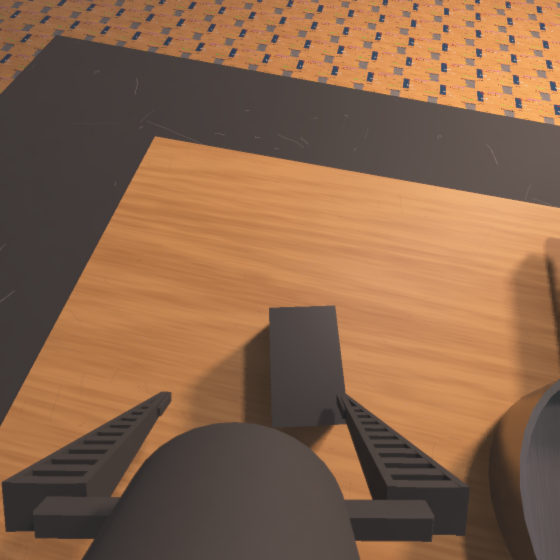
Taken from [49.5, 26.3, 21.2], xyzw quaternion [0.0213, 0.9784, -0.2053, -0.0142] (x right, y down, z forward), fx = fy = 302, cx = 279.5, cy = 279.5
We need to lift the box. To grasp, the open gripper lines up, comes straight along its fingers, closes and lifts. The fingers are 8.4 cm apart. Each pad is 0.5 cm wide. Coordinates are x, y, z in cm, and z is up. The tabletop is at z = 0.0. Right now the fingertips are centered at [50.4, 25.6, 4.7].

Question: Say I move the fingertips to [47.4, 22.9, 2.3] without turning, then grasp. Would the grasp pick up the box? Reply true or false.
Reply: true

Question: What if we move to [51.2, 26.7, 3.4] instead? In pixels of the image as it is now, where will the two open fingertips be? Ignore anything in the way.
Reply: [161, 420] and [319, 422]

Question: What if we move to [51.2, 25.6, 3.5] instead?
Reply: [164, 398] and [318, 400]

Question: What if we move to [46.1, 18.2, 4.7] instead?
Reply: [255, 263] and [391, 266]

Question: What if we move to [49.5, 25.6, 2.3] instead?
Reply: [200, 397] and [344, 399]
